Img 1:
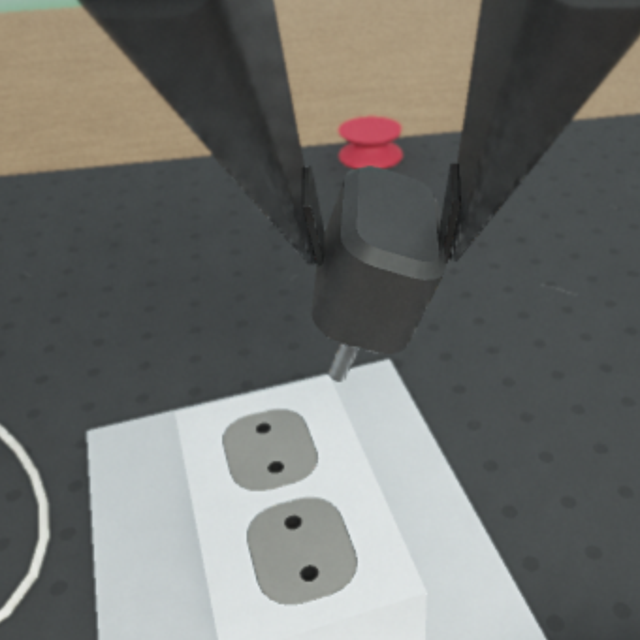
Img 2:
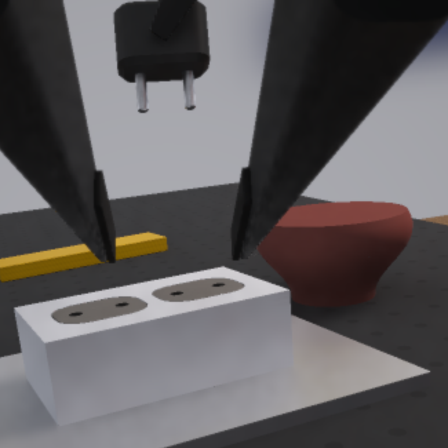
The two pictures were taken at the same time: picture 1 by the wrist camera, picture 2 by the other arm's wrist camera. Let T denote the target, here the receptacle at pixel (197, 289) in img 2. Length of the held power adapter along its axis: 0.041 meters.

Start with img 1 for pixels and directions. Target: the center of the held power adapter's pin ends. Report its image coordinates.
(338, 349)
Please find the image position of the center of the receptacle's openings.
(301, 547)
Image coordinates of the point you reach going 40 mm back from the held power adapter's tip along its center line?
(396, 213)
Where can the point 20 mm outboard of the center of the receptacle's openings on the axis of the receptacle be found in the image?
(295, 502)
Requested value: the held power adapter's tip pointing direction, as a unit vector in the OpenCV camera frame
[-0.33, 0.71, 0.62]
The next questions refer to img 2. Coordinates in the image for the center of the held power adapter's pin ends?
(166, 110)
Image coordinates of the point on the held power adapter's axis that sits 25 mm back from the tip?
(162, 49)
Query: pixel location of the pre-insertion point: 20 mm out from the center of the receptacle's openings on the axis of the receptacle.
(193, 241)
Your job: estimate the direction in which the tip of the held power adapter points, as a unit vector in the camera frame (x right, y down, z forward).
[0.08, 1.00, -0.06]
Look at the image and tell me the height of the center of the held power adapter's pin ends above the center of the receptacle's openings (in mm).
71.2 mm
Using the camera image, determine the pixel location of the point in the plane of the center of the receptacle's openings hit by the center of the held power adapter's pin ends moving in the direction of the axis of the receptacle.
(184, 282)
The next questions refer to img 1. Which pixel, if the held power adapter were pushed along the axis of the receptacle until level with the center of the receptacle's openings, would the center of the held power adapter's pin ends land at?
(350, 533)
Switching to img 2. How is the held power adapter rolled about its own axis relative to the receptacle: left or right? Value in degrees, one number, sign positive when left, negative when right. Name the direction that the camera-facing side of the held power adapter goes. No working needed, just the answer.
19
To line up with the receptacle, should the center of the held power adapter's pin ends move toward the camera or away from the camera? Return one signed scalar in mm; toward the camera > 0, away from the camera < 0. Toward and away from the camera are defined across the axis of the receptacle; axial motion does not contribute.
14.1
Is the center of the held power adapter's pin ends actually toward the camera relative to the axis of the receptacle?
no
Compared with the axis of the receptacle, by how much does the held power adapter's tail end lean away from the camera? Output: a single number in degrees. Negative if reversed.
21
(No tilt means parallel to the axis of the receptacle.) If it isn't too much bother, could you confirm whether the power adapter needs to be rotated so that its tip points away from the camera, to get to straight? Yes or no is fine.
Yes
